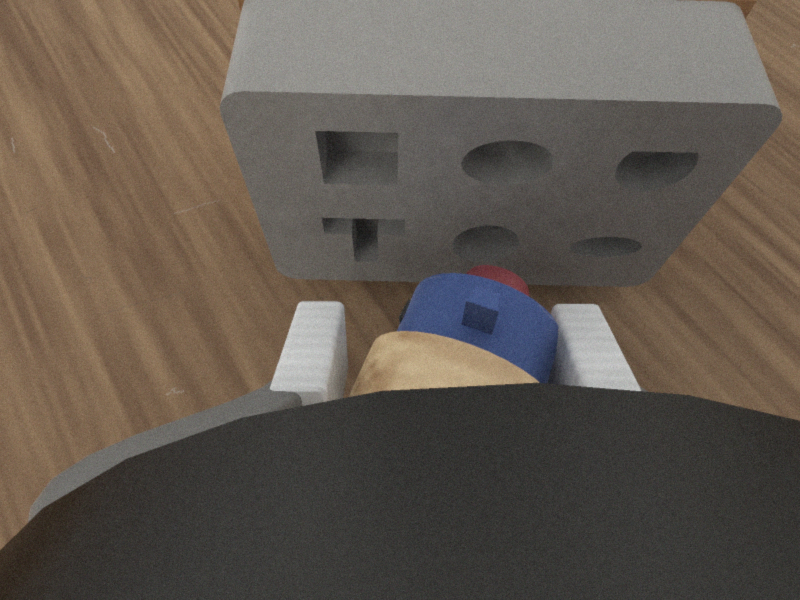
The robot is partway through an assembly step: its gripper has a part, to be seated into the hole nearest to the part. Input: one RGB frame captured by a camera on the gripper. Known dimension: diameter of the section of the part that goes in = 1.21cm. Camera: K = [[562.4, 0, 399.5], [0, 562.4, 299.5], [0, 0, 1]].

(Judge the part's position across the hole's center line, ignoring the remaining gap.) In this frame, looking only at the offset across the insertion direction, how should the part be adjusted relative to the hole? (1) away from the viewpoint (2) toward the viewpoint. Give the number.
1
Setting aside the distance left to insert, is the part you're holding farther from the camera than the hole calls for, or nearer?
Nearer
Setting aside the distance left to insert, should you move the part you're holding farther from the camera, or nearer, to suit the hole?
Farther
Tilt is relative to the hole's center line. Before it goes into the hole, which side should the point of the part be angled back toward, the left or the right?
It should be angled back toward the left.
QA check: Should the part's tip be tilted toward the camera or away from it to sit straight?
The tip should be tilted 4.4° toward the camera.
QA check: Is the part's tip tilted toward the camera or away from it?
The tip is tilted 4.4° away from the camera.
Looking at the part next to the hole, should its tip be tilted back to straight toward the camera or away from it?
Its tip should be tilted back toward the camera.
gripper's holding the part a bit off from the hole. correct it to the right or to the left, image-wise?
to the left
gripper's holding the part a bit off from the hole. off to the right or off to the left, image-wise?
to the right
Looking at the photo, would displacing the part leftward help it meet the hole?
Yes
